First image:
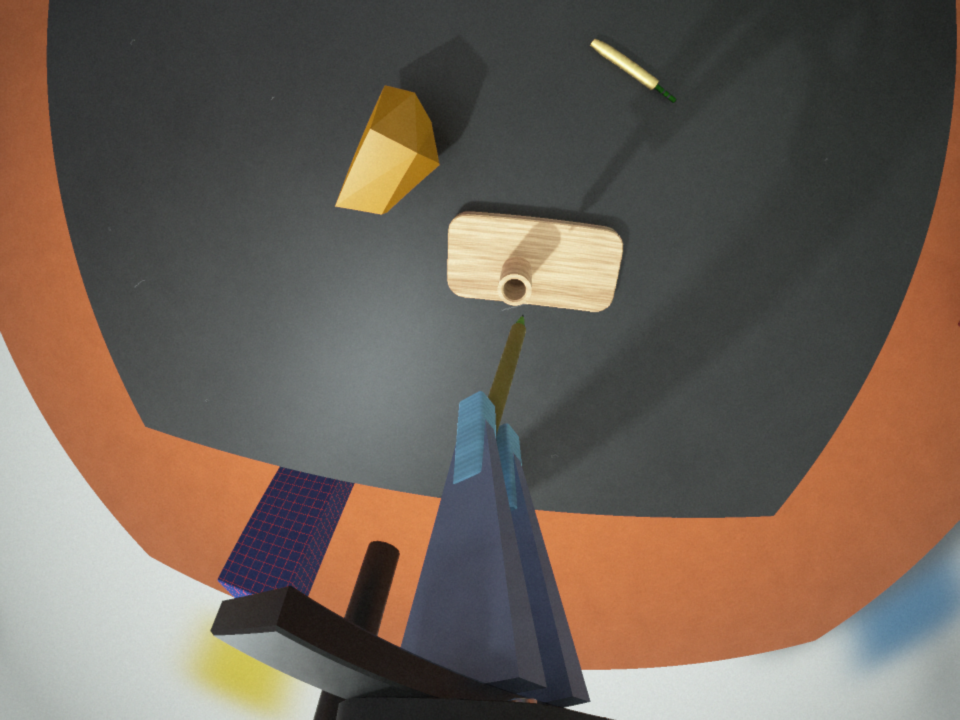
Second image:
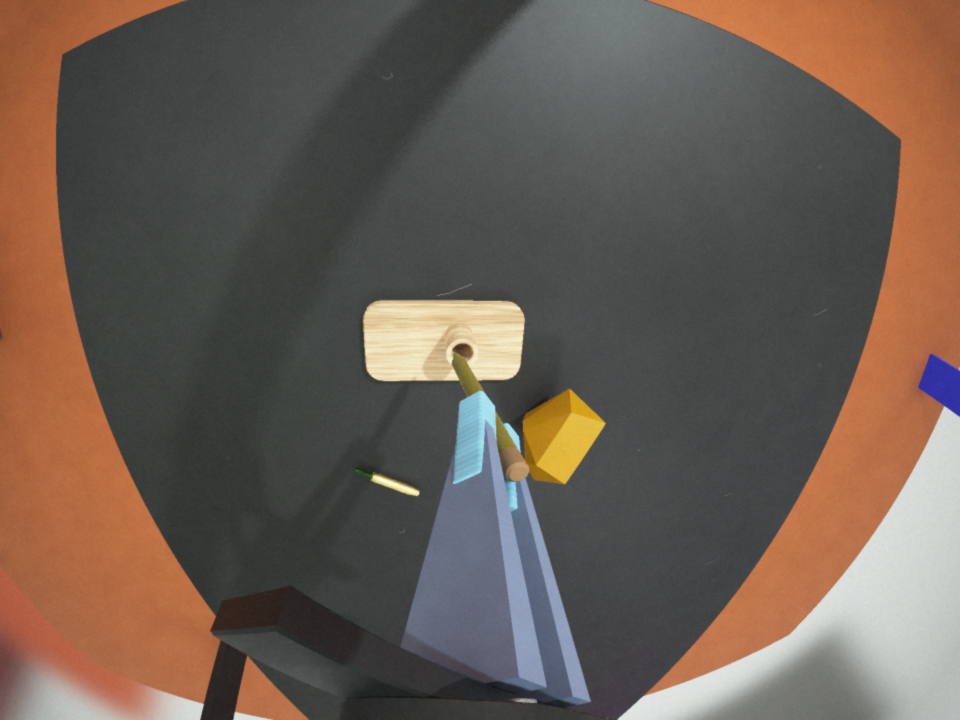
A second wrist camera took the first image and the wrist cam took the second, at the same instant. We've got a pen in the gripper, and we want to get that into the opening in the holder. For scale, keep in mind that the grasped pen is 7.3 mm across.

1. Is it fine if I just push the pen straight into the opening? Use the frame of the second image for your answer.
Not yet. Swing the pen's tail end 7.2° left and 3.2° away from the camera, pivoting on its leading end. Shift the pen 4.4 mm right and 7.4 mm away from the camera. Then guide it straight in.
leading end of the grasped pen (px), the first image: (523, 314)
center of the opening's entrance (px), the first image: (514, 290)
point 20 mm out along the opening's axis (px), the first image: (512, 307)
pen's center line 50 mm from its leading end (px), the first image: (503, 379)
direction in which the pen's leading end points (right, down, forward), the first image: [0.24, -0.60, 0.76]
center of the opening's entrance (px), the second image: (462, 353)
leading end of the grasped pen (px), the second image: (454, 353)
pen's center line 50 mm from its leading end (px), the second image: (475, 393)
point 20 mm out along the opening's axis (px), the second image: (465, 369)
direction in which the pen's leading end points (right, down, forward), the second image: [-0.23, -0.34, 0.91]
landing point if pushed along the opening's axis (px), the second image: (452, 343)
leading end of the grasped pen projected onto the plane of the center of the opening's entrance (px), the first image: (524, 302)
